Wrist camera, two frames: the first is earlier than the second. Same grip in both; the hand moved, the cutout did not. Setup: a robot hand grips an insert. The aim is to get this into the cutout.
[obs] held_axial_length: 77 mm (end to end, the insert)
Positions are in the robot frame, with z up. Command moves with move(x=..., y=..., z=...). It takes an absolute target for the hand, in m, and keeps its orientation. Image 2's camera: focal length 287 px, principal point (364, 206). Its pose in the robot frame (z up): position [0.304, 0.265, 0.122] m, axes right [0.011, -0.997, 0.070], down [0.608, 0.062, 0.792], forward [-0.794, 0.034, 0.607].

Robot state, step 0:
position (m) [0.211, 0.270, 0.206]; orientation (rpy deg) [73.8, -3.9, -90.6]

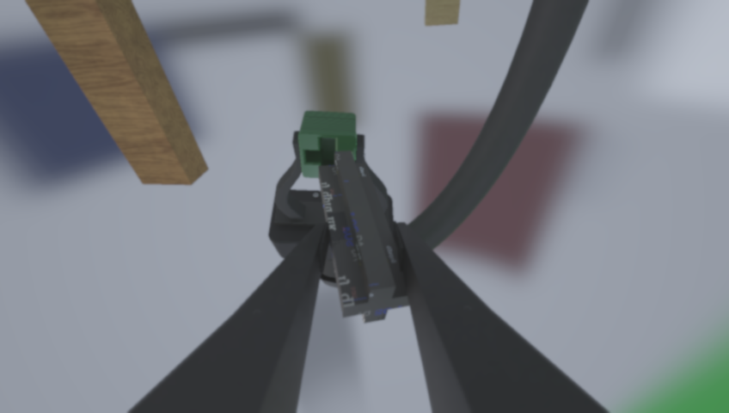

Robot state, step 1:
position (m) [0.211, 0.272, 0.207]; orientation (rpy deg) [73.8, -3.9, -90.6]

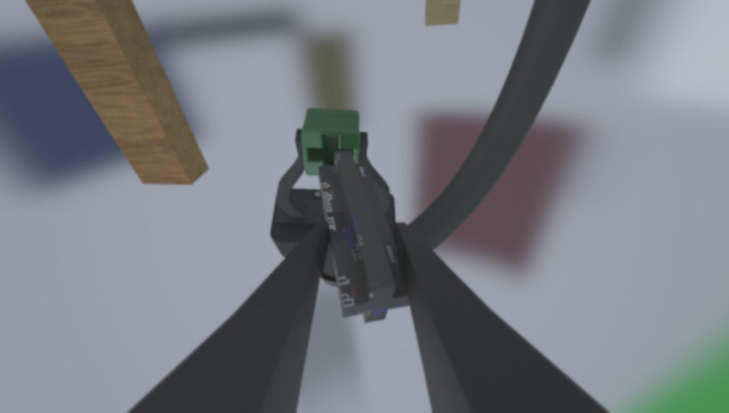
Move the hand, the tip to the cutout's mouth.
move(x=0.200, y=0.278, z=0.203)
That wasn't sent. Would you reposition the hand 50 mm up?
move(x=0.211, y=0.272, z=0.257)
